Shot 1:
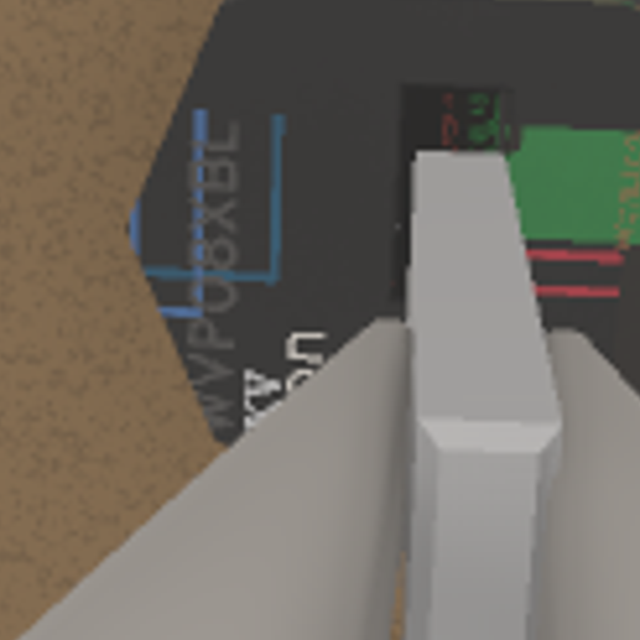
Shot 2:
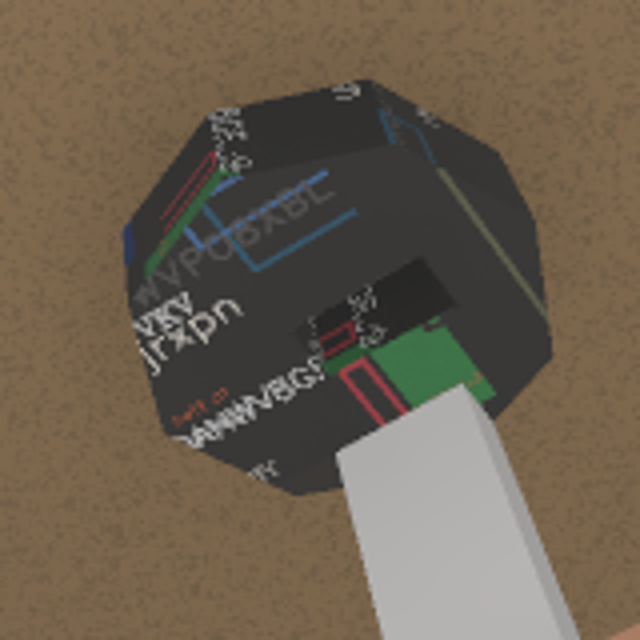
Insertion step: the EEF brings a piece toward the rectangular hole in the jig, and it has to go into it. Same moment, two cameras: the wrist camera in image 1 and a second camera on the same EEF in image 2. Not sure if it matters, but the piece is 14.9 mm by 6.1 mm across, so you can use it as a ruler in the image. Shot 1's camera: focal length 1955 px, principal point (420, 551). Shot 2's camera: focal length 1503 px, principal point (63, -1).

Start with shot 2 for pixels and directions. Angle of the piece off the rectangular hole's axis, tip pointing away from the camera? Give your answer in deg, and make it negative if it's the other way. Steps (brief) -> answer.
If it were straight, the piece would be seen about 42° from end-on
It's seen about 43° from end-on
Its rear end leans 43 - 42 = 1° away from the camera, so its tip points towards the camera
Answer: -1

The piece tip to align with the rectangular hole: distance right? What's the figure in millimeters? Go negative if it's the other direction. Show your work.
Tip at (411, 430), rectangular hole at (374, 319)
Gap along the axis ≈ 18.6 mm
Pushed straight in, it lands at (375, 319)
Its miss has a component of 0.9 px right
Scale that way ≈ 8.91 px/mm
Offset = 0.9 / 8.91 = 0.1 mm
Answer: -0.1

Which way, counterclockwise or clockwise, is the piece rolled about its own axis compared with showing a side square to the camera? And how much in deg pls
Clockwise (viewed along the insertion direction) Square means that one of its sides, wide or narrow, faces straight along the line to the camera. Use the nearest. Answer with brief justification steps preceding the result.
Across its tip, its midline runs from (357, 460) to (466, 400)
Square to the camera, that would run from (350, 447) to (473, 413)
So it's rolled about 17° counterclockwise
Answer: counterclockwise, 17°
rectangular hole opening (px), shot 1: (449, 198)
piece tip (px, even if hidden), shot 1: (453, 255)
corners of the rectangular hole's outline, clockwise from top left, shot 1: (403, 86), (508, 92), (494, 304), (393, 300)
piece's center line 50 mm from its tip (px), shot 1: (474, 522)
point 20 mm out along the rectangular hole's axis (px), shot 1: (453, 262)
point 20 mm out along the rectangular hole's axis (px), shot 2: (413, 440)
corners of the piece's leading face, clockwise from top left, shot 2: (347, 447), (456, 387), (476, 413), (367, 472)
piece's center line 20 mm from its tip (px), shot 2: (461, 582)
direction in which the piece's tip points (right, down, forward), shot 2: [-0.01, -0.42, 0.91]
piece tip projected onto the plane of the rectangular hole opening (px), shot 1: (450, 196)

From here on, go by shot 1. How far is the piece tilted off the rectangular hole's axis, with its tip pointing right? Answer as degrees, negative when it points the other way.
0
